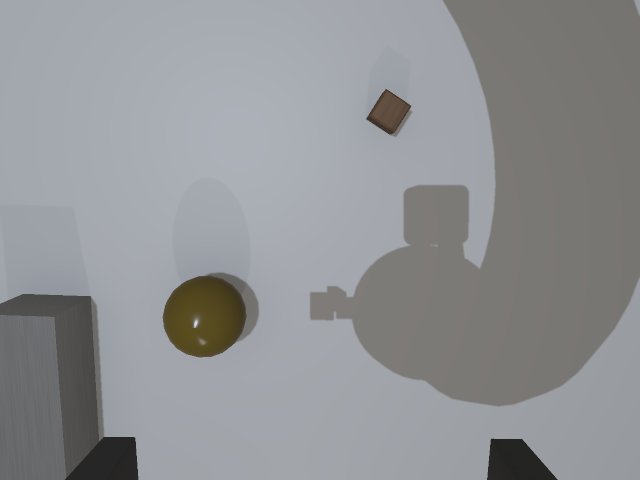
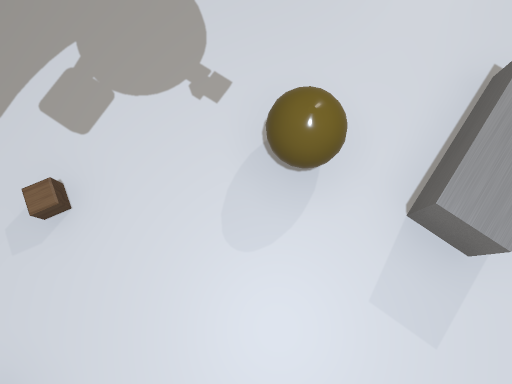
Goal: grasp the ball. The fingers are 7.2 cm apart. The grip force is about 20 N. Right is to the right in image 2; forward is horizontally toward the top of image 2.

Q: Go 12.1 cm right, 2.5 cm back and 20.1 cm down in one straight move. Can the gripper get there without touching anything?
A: No
